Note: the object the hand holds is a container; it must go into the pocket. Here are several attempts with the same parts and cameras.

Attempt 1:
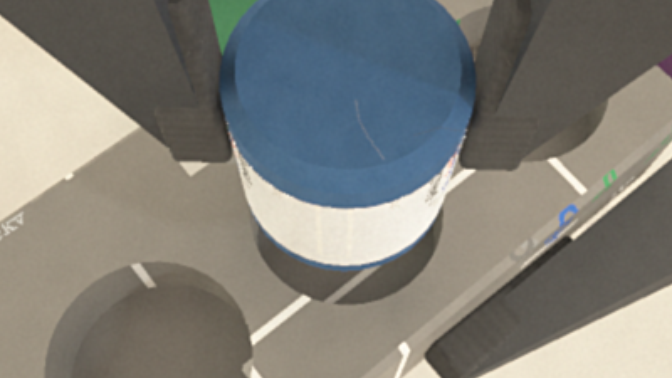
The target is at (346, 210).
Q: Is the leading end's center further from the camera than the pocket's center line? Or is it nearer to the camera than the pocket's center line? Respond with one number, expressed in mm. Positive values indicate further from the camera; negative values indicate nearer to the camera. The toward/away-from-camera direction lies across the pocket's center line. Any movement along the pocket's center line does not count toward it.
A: +0.7
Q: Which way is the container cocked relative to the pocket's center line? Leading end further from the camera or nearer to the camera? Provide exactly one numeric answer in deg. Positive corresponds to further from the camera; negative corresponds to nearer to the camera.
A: 0.0
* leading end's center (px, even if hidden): (344, 179)

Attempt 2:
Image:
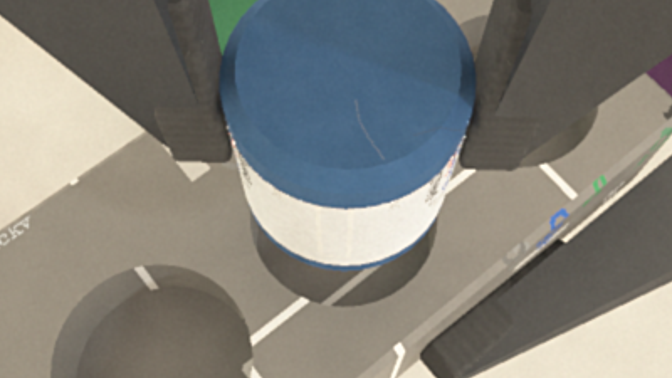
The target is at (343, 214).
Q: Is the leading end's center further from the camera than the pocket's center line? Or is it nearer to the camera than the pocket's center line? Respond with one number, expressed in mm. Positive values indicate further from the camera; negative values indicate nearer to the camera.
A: 0.0
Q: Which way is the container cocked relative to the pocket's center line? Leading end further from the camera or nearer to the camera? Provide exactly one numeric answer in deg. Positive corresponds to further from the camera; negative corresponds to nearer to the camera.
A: 0.0
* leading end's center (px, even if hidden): (344, 179)

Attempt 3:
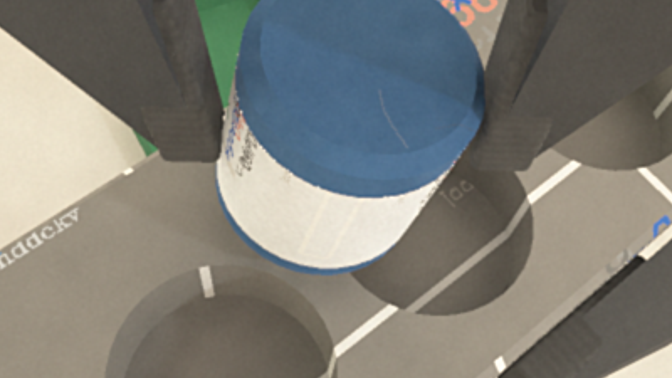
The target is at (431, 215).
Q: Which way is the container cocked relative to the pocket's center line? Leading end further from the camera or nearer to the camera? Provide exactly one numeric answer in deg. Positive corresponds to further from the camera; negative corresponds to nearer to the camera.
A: -3.3
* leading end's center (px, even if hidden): (313, 186)

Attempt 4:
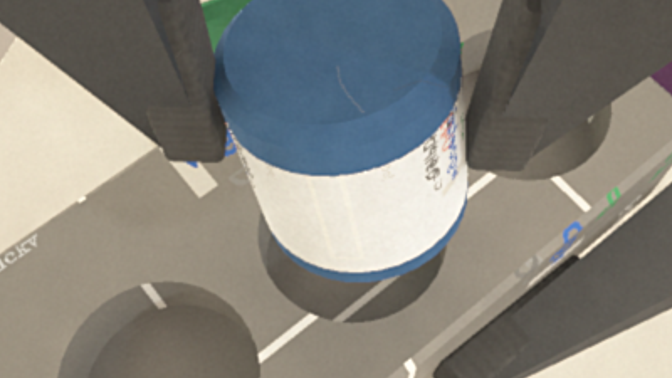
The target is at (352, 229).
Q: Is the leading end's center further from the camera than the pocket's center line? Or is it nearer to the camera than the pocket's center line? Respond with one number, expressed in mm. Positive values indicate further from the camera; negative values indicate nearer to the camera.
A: -1.1
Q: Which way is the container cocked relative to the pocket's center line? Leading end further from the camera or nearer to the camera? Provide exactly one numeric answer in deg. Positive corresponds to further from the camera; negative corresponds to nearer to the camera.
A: -10.8
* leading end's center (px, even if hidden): (367, 200)

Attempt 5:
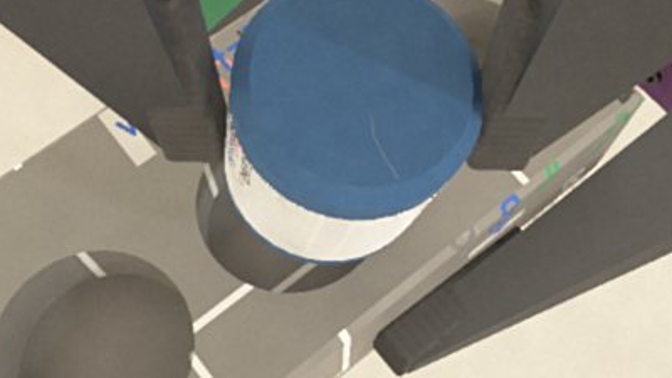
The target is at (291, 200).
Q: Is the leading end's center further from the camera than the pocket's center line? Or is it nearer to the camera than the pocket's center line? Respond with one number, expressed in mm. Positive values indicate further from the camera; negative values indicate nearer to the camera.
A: -0.6
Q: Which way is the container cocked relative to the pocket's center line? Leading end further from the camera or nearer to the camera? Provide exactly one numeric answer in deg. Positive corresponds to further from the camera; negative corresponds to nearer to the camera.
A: +5.6
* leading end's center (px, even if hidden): (323, 170)

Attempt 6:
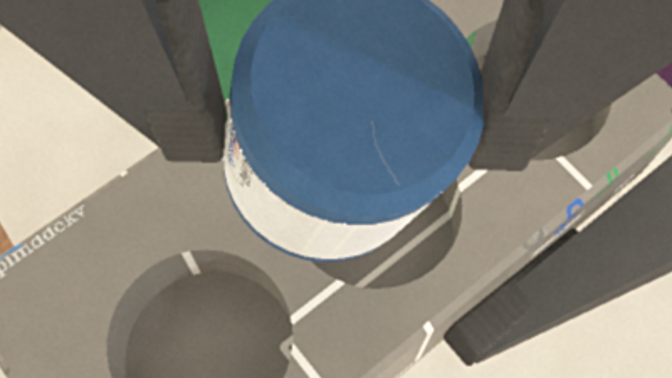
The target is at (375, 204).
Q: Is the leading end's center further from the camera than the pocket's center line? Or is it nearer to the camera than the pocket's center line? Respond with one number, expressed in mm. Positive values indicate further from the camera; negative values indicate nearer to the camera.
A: -4.0
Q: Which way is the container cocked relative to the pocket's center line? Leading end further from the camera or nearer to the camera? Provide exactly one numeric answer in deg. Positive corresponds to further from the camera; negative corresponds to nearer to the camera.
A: +6.7
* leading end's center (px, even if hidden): (321, 167)

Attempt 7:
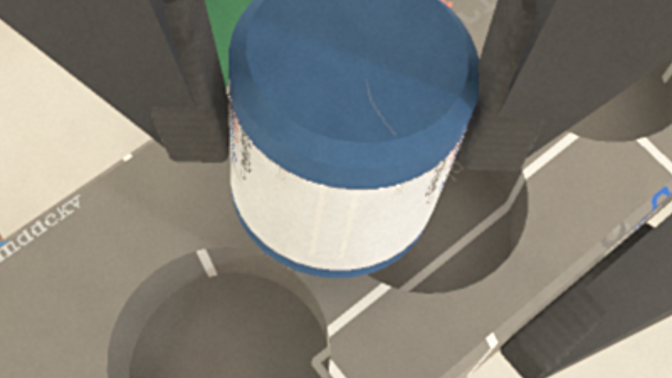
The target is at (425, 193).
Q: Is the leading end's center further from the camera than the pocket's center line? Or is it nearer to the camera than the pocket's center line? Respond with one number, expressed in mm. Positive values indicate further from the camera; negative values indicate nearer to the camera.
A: -2.6
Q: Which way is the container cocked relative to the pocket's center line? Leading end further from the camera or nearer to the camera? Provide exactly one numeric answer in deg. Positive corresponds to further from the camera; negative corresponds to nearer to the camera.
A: -8.1
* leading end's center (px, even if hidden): (331, 192)

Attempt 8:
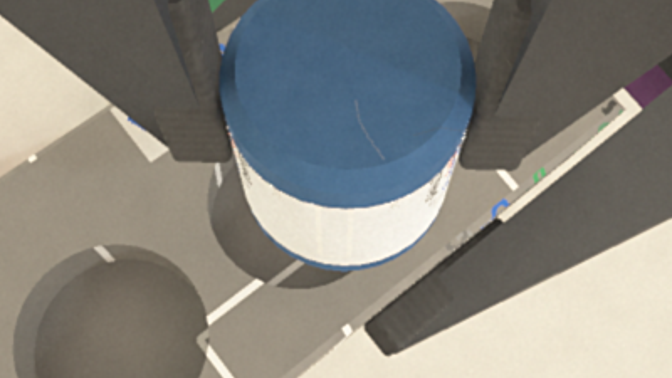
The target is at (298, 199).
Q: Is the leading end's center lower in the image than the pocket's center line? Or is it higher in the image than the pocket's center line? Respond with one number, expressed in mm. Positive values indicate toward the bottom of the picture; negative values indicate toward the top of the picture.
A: +2.3
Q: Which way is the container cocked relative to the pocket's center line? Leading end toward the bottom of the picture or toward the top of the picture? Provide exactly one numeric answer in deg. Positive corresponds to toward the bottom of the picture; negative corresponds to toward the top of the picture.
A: +6.4
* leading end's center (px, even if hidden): (344, 179)
